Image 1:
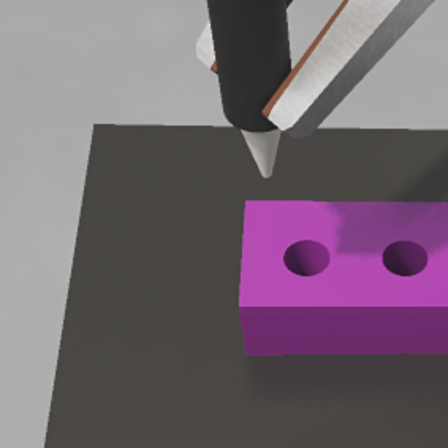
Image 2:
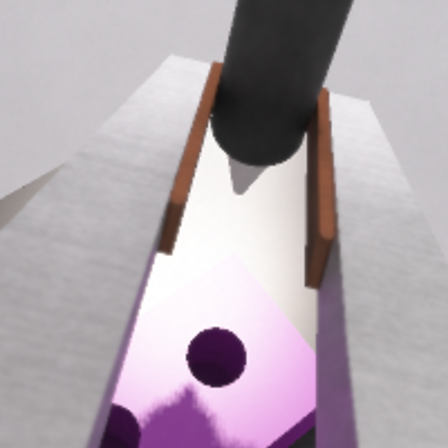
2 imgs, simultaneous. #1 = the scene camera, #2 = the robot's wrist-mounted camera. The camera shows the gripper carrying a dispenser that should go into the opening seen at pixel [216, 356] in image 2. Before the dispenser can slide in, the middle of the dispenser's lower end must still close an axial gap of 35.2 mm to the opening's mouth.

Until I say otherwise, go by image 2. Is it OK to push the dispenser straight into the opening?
Not yet. Move the dispenser 4.1 mm to the right and 9.6 mm toward the viewer. Then push it straight in.
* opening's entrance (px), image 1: x=306, y=258
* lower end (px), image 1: x=266, y=174
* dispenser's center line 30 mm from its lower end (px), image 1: x=252, y=46
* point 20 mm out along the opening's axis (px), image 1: x=302, y=193
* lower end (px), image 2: x=239, y=189
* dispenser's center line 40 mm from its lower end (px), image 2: x=291, y=10
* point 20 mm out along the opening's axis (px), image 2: x=233, y=306
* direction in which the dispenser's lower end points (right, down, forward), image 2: [-0.18, 0.62, 0.76]
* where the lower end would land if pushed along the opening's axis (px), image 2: x=209, y=293
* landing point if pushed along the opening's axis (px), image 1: x=279, y=292
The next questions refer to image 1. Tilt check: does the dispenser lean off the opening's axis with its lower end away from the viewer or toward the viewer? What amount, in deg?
0°
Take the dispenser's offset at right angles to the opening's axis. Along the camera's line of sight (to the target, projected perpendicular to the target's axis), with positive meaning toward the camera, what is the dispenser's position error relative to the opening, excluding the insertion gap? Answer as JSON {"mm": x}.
{"mm": 8.4}
